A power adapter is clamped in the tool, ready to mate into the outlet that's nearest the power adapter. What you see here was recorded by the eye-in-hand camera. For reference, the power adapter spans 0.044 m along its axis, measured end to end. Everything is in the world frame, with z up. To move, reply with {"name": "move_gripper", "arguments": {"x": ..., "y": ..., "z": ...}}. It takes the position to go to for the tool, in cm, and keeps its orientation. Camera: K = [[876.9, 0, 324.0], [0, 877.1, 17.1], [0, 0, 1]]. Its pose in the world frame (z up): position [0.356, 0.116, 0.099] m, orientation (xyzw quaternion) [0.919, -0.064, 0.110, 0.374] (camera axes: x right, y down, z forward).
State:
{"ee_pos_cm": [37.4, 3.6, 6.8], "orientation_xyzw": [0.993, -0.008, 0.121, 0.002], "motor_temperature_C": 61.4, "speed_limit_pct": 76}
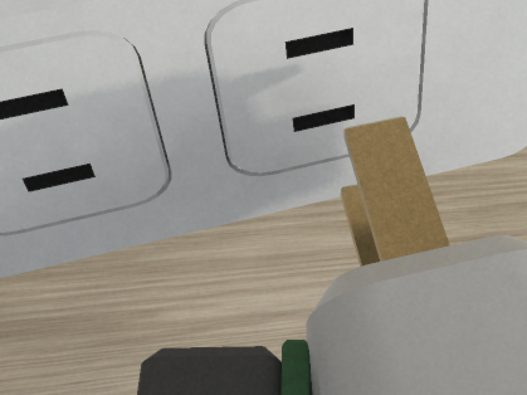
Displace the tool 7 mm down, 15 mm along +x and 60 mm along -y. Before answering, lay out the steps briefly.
Now at [37.4, 3.6, 6.8]
Move by [1.5, -6.0, -0.7]
x: 37.4 + 1.5 = 38.9
y: 3.6 - 6.0 = -2.4
z: 6.8 - 0.7 = 6.1
Answer: {"name": "move_gripper", "arguments": {"x": 38.9, "y": -2.4, "z": 6.1}}

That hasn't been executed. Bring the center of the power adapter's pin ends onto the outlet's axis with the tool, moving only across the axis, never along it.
{"name": "move_gripper", "arguments": {"x": 37.1, "y": 3.8, "z": 6.8}}
